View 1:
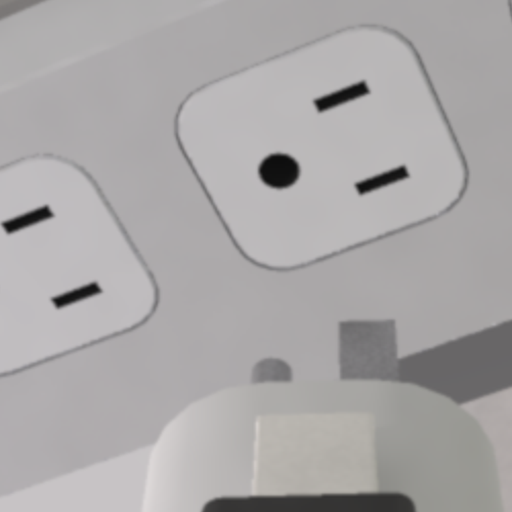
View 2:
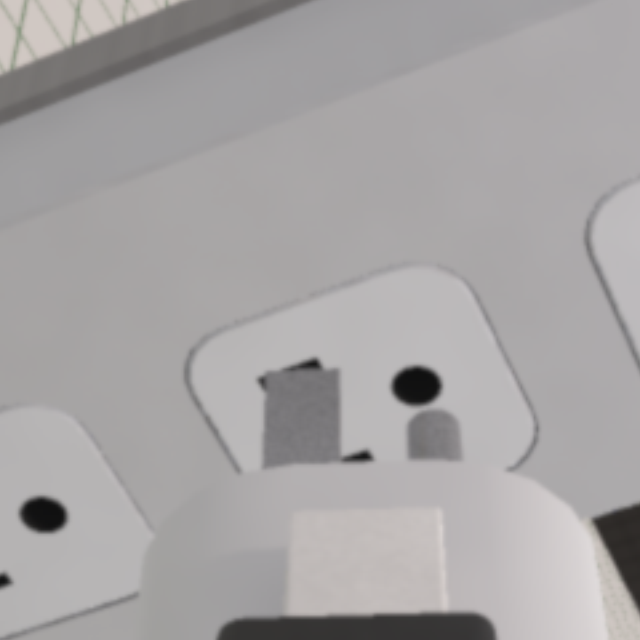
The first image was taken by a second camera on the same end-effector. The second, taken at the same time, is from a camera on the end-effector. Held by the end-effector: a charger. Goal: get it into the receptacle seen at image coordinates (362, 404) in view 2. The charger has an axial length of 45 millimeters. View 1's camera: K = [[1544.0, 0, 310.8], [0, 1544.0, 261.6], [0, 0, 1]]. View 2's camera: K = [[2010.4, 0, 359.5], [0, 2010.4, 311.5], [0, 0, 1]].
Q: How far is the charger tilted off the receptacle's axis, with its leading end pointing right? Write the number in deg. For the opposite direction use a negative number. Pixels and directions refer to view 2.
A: -1.0
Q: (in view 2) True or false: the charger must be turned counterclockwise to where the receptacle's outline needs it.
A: True
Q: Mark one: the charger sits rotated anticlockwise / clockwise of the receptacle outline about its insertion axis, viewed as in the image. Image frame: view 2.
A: clockwise
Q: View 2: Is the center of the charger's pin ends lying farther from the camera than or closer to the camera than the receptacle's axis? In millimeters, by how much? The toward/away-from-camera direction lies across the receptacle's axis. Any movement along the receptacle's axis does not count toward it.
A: 15 mm closer
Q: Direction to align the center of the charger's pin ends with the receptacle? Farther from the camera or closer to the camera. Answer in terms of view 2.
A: farther
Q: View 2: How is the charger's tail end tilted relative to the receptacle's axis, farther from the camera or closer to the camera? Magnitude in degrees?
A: 1.9° farther
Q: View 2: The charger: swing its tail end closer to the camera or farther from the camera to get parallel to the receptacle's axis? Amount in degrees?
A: 1.9° closer
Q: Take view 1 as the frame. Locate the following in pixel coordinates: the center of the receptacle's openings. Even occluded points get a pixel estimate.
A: [323, 154]
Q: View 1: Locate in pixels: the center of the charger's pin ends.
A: [323, 370]
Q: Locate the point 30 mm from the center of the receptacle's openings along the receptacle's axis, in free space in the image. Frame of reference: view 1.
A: [328, 298]
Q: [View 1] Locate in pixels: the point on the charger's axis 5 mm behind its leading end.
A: [323, 397]
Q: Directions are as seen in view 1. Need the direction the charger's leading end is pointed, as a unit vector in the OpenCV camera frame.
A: [0.01, -0.54, 0.84]
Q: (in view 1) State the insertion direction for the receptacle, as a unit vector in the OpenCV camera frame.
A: [-0.01, -0.57, 0.82]
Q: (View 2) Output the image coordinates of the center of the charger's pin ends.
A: [365, 428]
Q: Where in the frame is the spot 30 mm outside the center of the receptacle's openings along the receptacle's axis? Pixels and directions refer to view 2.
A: [361, 610]
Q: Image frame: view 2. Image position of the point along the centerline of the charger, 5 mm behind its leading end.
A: [366, 466]
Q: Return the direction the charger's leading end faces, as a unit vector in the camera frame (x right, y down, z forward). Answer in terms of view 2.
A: [-0.01, -0.60, 0.80]
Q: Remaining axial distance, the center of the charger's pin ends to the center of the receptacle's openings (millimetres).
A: 23 mm
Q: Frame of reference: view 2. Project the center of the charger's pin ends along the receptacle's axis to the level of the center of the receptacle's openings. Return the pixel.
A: [366, 280]
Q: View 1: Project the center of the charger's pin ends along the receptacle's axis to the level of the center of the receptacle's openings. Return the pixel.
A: [320, 257]
